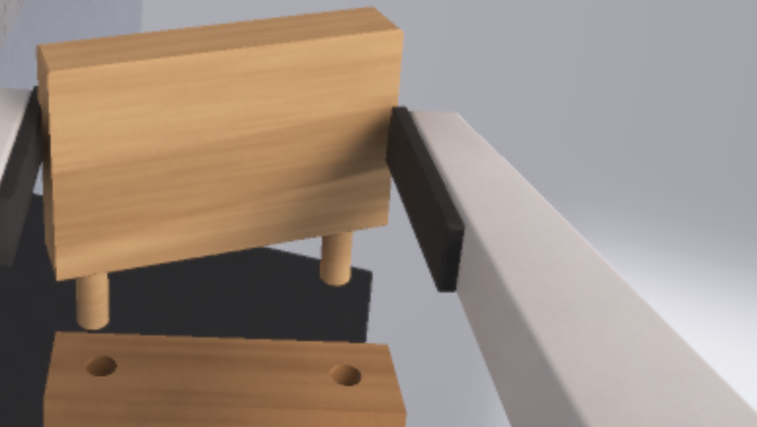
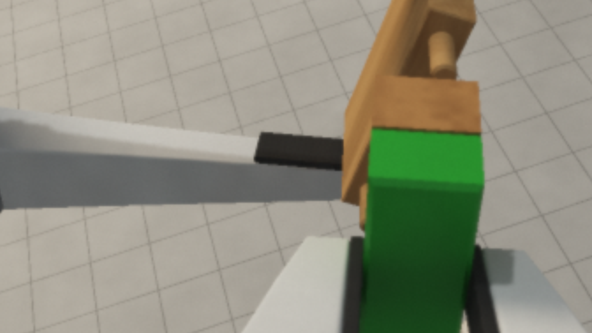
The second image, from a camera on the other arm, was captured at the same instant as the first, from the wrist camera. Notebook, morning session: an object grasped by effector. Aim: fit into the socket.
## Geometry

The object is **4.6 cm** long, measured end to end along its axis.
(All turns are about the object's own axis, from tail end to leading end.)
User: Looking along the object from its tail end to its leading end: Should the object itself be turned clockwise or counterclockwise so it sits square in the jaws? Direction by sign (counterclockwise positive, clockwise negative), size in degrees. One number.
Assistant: -17
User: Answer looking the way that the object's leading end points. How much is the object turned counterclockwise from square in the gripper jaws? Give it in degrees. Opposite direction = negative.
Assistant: 17
